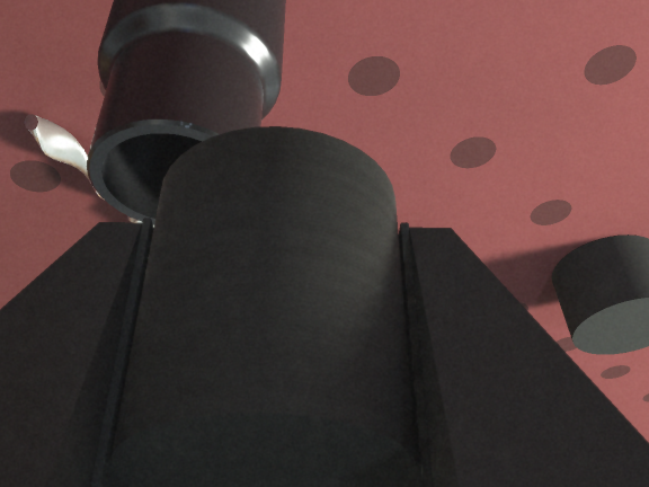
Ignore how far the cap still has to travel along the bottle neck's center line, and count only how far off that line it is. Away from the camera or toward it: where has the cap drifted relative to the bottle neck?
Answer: Toward it
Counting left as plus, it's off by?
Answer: -12 mm
